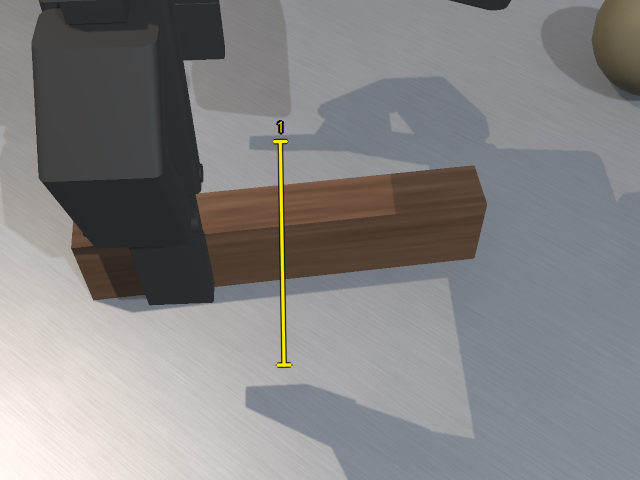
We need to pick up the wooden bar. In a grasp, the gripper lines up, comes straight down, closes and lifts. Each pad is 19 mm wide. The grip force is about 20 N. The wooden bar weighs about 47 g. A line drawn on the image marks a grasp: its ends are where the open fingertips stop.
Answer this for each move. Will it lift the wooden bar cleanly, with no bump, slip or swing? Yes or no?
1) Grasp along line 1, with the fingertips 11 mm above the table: Yes
